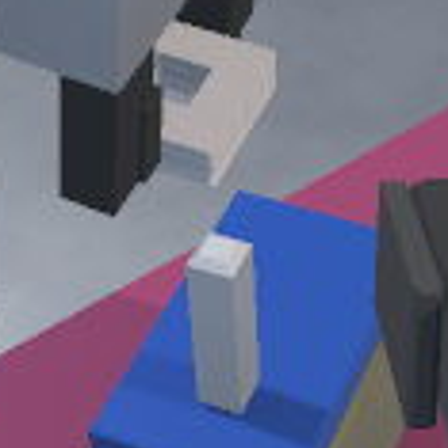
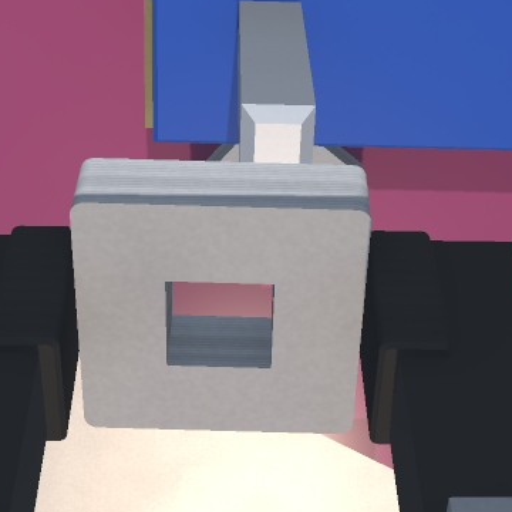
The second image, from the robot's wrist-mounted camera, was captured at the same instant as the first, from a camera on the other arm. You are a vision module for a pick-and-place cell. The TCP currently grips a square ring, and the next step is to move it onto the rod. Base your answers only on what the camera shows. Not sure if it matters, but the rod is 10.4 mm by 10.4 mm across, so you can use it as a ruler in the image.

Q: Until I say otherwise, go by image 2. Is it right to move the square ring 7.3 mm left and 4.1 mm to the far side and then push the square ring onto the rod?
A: No. That move goes the wrong way. Tilt the square ring's back end 5° to the near side, pivoting on its leading end. Move the square ring 7.3 mm right and 4.1 mm to the far side. Then push it straight on.
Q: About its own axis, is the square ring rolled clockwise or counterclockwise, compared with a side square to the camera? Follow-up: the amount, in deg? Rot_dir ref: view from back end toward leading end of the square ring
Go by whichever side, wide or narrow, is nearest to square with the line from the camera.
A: 2° counterclockwise
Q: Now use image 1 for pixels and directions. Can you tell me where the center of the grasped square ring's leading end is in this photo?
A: [172, 112]
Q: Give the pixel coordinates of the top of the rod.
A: [218, 247]
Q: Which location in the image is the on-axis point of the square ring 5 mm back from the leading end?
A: [172, 93]
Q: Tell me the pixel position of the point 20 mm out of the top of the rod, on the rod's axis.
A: [213, 176]
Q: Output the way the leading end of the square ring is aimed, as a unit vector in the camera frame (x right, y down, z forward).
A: [-0.01, 0.73, 0.68]
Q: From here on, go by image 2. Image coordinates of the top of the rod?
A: [277, 144]
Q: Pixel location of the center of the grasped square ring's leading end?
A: [222, 276]
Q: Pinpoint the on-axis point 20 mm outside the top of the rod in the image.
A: [282, 212]
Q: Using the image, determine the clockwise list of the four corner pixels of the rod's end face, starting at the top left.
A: [255, 123], [301, 124], [299, 165], [253, 164]
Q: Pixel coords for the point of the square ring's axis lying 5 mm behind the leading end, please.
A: [220, 303]
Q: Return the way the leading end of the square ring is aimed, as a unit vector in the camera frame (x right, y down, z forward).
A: [0.01, -0.58, 0.82]
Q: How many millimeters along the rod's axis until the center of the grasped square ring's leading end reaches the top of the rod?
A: 41.7 mm
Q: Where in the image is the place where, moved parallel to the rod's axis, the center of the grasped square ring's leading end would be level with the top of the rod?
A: [224, 119]
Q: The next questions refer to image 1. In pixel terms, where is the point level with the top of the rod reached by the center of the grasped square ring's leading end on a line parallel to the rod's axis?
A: [187, 268]
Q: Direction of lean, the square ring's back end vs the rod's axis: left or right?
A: right
